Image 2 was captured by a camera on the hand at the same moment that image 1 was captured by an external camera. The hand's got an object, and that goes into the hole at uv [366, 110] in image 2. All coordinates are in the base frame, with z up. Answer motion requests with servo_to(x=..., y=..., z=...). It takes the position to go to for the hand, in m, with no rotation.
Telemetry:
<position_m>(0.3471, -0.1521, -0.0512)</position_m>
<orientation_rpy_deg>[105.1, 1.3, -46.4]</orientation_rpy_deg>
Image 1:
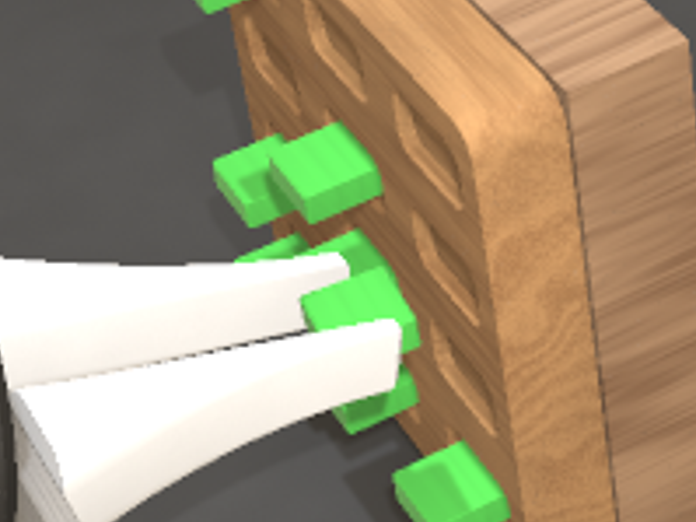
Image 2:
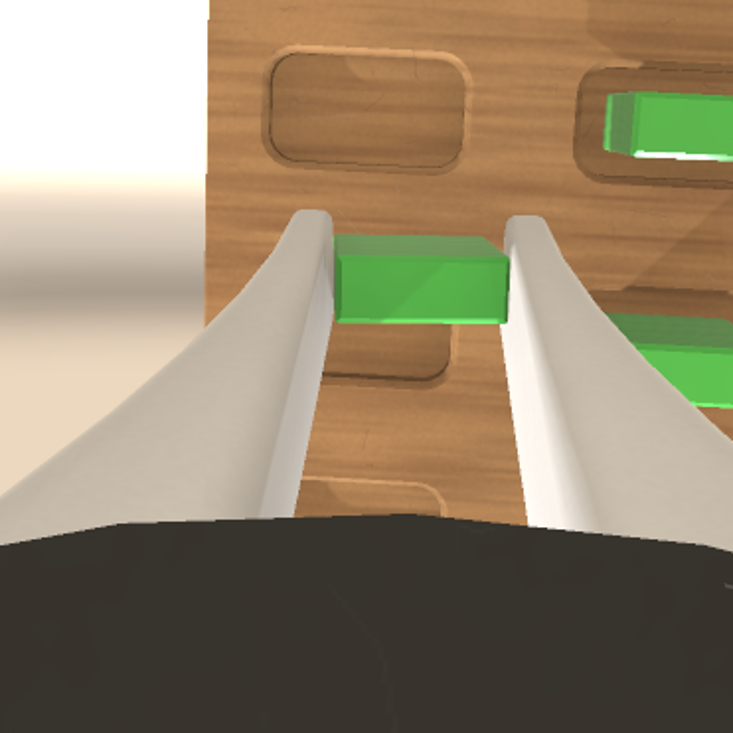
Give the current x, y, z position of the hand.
(0.3471, -0.1521, -0.0512)
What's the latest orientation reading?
[105.1, 1.3, -46.4]
